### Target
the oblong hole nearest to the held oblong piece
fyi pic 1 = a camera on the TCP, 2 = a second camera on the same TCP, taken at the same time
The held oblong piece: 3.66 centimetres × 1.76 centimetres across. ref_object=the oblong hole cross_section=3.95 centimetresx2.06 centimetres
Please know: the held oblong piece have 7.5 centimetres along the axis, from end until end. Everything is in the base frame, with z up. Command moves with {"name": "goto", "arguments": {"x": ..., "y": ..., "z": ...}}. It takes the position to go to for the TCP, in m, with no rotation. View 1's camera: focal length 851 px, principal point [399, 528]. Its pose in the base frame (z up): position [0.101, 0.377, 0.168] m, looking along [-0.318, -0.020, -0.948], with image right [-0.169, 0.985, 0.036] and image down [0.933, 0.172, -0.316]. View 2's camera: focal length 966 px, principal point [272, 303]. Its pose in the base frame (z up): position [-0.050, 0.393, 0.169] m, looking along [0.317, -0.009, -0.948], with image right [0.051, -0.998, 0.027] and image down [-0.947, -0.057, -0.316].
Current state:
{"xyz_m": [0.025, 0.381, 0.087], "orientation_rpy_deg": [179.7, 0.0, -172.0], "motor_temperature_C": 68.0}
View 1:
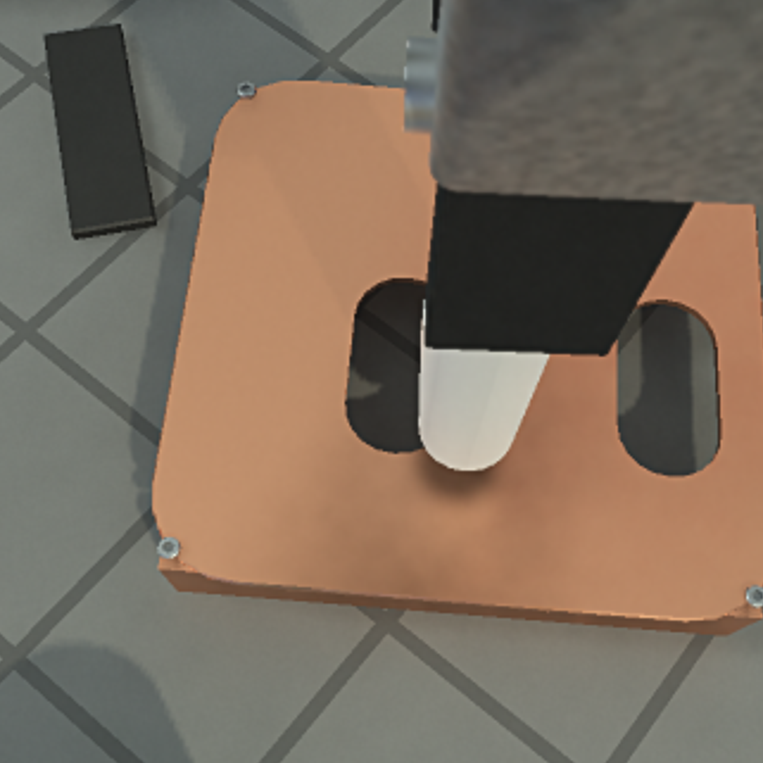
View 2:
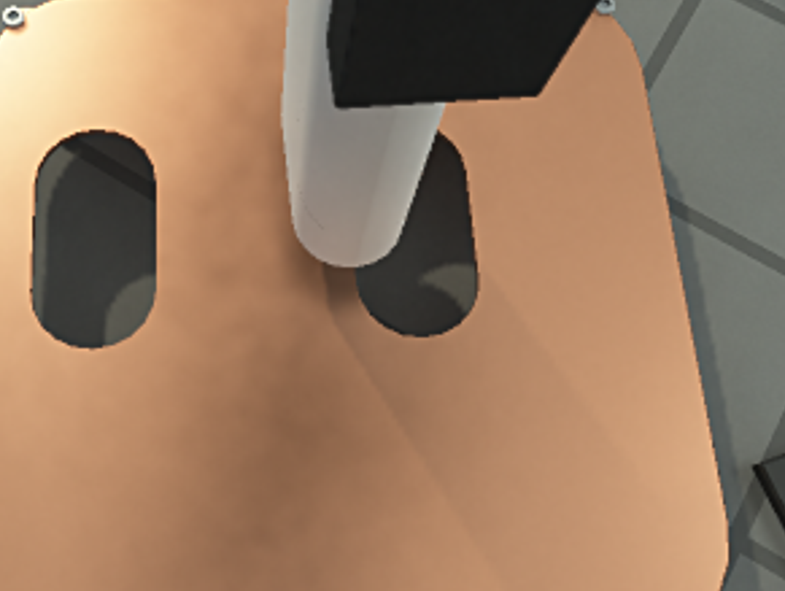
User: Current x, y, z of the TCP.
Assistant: [0.025, 0.381, 0.087]
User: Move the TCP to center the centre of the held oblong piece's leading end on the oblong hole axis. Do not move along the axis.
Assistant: {"name": "goto", "arguments": {"x": 0.019, "y": 0.368, "z": 0.087}}
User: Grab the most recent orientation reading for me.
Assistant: [179.7, 0.0, -172.0]
